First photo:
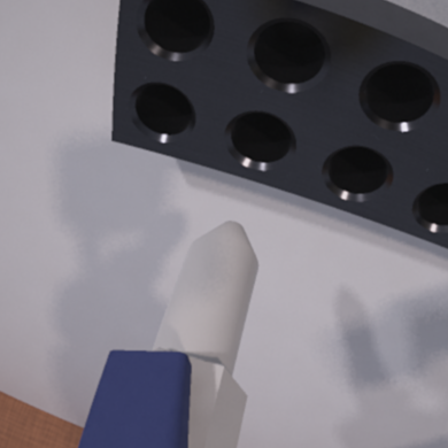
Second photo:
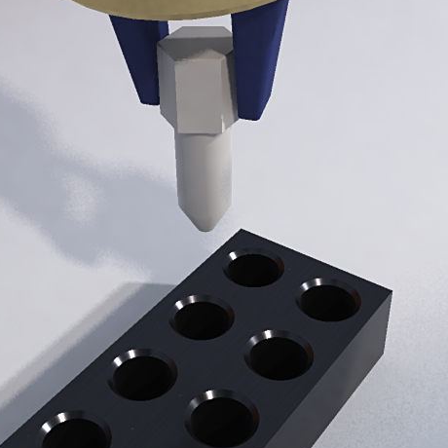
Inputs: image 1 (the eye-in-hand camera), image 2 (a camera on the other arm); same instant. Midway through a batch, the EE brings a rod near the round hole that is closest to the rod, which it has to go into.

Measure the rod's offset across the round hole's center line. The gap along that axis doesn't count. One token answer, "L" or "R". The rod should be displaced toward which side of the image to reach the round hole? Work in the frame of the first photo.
L
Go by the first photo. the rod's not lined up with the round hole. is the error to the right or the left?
to the right
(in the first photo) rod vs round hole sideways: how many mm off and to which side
0.7 mm, right
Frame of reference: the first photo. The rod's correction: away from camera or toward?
Away from the camera.
